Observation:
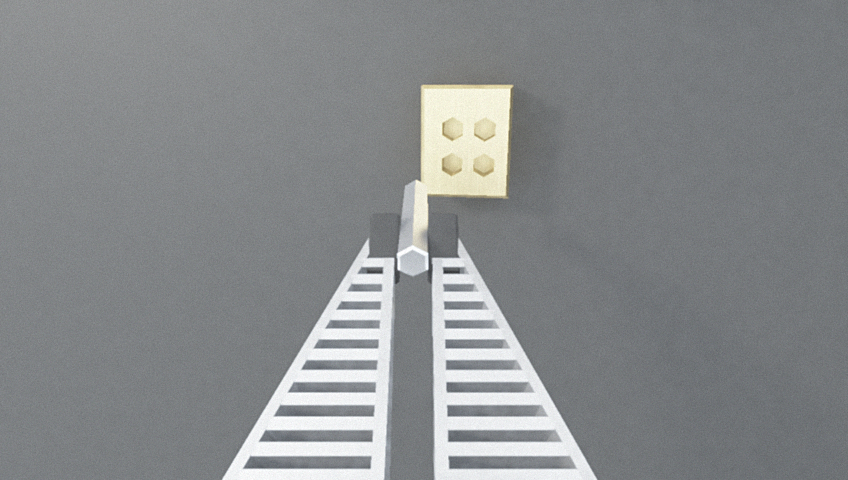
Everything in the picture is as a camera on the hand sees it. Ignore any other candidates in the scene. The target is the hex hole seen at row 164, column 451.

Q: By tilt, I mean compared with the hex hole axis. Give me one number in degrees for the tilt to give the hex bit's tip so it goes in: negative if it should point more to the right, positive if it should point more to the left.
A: -7.0°
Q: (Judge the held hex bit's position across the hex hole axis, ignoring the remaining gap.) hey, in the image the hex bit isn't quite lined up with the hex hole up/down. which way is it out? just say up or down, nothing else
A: down
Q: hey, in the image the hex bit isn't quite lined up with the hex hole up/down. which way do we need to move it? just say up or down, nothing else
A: up
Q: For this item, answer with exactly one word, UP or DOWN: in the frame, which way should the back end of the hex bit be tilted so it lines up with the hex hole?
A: UP
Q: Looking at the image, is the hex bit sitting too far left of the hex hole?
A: Yes
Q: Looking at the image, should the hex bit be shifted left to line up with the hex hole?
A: No
